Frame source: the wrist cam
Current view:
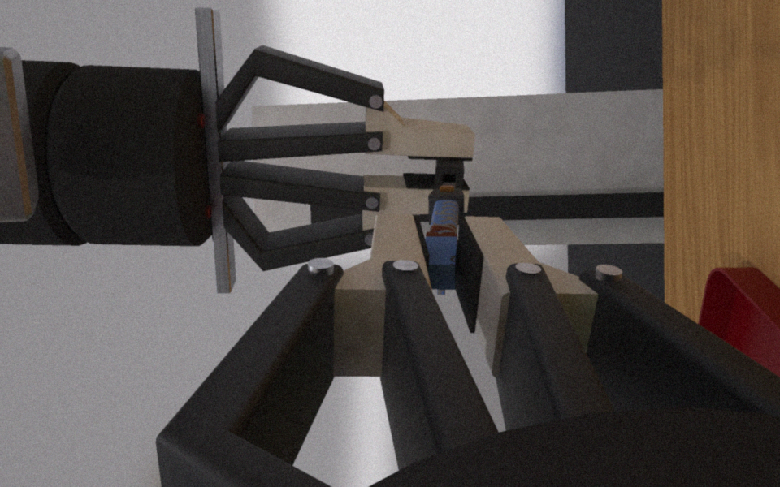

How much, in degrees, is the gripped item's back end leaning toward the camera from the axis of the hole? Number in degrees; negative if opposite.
0

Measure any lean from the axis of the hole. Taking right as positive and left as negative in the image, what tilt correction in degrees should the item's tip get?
-2°

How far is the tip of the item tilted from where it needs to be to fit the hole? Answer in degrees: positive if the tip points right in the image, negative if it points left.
+2°

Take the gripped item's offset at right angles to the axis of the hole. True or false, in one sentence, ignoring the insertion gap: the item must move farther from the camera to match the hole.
True, it must move farther from the camera.

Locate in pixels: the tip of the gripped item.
(449, 188)

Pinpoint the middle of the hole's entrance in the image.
(449, 180)

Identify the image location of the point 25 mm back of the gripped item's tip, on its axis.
(446, 213)

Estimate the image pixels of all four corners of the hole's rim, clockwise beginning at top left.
(442, 173), (456, 174), (455, 187), (441, 186)

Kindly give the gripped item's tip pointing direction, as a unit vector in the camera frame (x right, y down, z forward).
[0.13, -0.38, 0.92]

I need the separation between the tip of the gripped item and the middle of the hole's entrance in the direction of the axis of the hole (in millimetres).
16.2

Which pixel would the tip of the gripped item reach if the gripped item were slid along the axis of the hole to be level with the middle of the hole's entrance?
(449, 175)

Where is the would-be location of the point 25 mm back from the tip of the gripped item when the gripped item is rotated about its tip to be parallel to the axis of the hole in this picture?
(449, 213)
